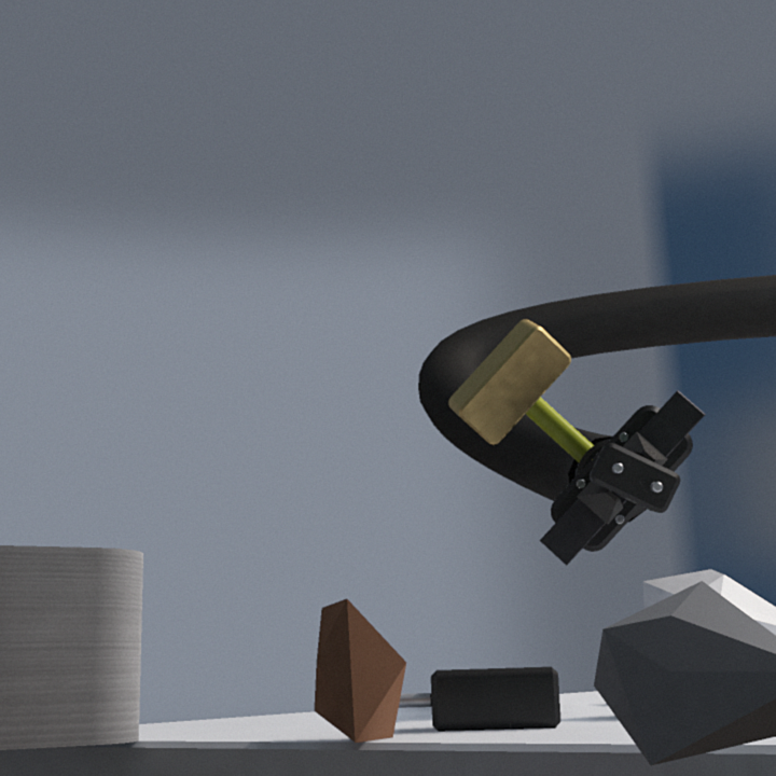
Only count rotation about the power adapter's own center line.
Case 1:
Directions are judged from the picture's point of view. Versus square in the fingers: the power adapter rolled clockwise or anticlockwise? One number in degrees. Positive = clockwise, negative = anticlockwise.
-16
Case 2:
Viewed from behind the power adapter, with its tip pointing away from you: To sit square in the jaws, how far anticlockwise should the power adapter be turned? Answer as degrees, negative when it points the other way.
16
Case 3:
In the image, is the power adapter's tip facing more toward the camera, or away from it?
Toward
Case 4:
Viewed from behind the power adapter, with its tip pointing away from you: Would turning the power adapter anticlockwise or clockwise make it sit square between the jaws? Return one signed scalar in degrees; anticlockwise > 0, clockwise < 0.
16
